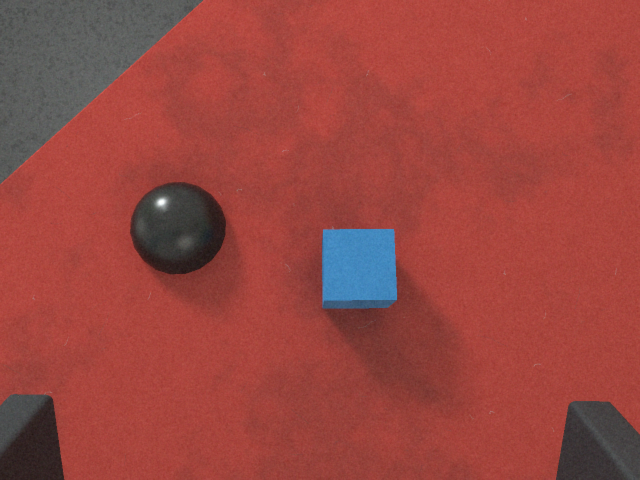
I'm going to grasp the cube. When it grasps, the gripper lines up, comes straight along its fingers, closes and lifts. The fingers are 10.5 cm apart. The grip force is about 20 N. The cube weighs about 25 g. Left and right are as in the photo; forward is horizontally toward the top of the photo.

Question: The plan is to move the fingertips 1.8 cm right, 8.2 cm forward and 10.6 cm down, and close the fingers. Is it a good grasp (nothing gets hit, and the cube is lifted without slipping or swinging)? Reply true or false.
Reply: true

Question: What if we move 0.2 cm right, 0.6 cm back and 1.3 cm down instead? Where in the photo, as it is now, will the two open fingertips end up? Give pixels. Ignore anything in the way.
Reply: (93, 465) and (548, 470)

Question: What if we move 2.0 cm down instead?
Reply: (98, 432) and (523, 437)
